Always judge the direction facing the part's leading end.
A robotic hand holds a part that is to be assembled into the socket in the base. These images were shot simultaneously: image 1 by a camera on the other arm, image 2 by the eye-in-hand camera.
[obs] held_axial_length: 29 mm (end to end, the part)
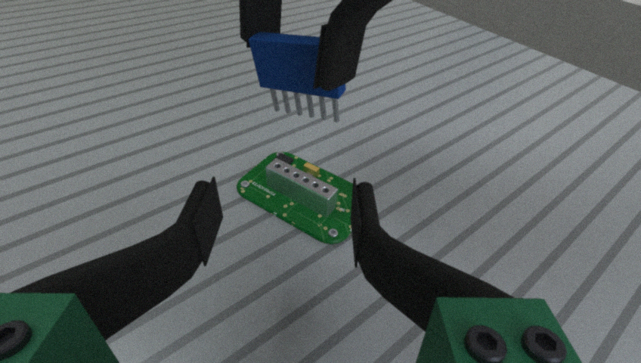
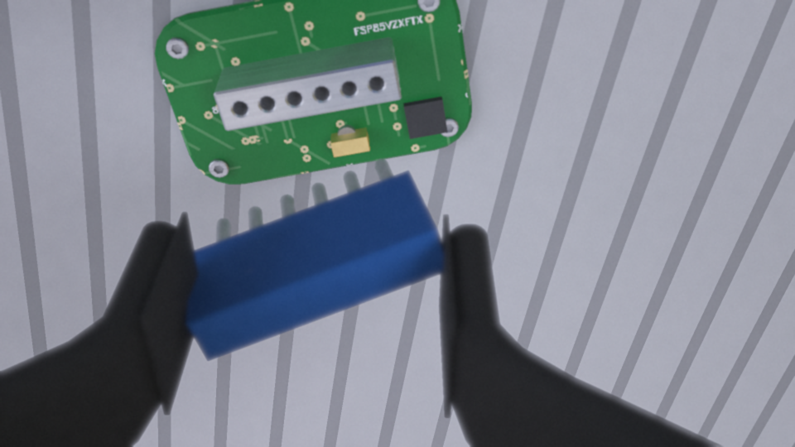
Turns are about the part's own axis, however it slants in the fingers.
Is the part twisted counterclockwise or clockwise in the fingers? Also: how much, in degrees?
Clockwise, 18 degrees
